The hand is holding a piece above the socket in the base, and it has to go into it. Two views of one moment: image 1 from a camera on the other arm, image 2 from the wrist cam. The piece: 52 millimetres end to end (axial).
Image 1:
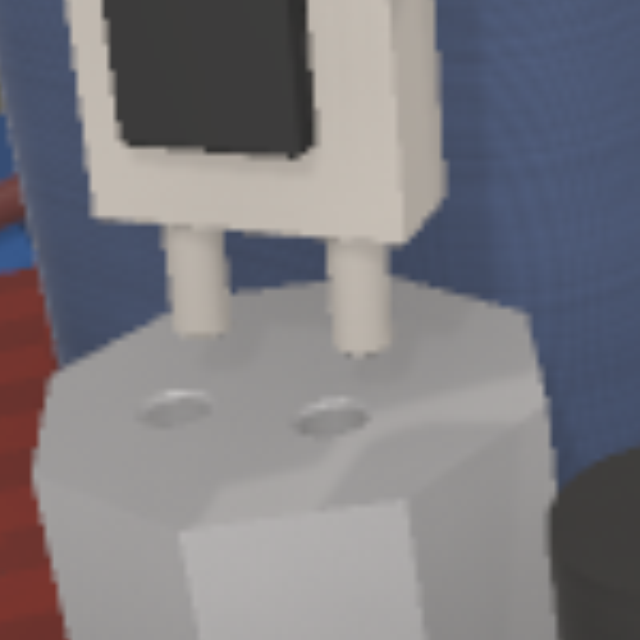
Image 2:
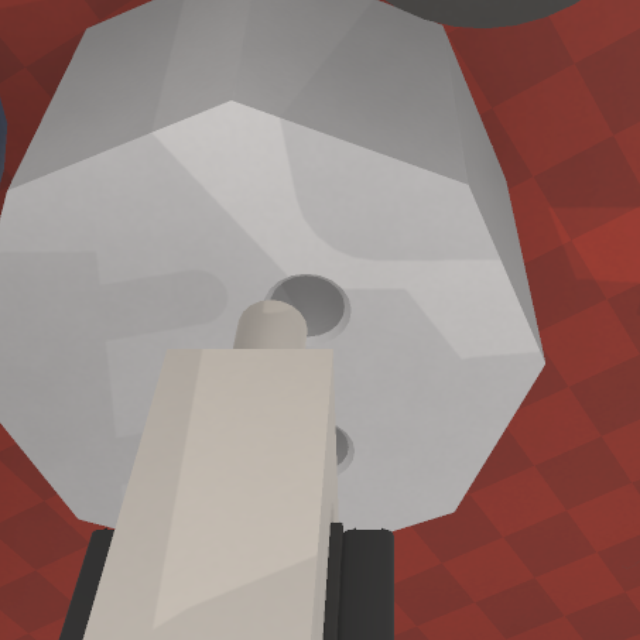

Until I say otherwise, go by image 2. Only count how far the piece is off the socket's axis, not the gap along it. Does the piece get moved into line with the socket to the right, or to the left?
right
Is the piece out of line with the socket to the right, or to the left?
left
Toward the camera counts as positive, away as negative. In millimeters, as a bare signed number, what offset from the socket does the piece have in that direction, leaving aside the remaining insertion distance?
3.4
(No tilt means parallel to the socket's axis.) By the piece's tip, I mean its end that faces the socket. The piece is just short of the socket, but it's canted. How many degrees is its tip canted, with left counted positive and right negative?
-2°
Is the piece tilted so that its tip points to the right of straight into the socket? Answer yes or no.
yes
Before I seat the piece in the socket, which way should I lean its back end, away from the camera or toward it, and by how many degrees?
Away from the camera, by 3 degrees.
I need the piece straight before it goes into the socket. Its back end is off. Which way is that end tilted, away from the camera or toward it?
Toward the camera.
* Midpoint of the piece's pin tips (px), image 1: [283, 337]
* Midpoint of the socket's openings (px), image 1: [252, 412]
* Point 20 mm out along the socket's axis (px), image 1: [223, 244]
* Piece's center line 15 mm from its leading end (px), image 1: [270, 208]
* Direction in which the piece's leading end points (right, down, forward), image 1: [0.03, 0.90, 0.43]
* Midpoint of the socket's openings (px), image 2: [310, 384]
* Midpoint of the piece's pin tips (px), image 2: [278, 407]
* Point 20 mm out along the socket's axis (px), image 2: [303, 527]
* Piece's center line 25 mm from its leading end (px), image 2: [251, 605]
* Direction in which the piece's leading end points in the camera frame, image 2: [0.00, -0.53, 0.85]
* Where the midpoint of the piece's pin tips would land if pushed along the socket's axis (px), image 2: [282, 355]
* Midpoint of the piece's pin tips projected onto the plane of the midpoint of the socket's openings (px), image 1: [293, 402]
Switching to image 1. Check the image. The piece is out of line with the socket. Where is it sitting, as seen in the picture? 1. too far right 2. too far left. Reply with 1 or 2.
1
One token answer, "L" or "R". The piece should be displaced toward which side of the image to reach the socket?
L
